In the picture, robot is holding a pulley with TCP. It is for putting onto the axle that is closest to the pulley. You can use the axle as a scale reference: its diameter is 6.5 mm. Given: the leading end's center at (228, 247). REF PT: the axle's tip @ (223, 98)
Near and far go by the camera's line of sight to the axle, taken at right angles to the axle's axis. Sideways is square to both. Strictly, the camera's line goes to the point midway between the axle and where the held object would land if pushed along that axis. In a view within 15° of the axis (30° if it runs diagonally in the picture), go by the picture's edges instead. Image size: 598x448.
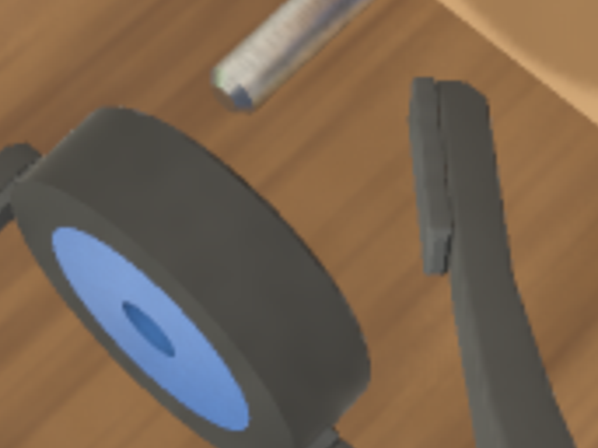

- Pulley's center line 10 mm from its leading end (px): (160, 317)
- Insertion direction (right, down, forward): [0.70, -0.59, 0.40]
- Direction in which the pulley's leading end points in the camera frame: [0.68, -0.61, 0.42]
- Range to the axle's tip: 21.7 cm
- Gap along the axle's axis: 0.0116 m
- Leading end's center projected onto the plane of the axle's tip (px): (306, 172)
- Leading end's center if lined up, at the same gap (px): (145, 170)
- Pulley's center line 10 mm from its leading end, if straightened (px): (158, 315)
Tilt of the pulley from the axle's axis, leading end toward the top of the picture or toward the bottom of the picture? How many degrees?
Up, 1°
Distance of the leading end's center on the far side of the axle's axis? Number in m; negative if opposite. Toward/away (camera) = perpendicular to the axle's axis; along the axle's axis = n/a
-0.0033
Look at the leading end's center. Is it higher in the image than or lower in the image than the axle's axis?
Lower
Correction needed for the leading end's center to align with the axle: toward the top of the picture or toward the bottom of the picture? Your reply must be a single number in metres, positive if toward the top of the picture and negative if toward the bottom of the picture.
0.0115
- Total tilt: 2°
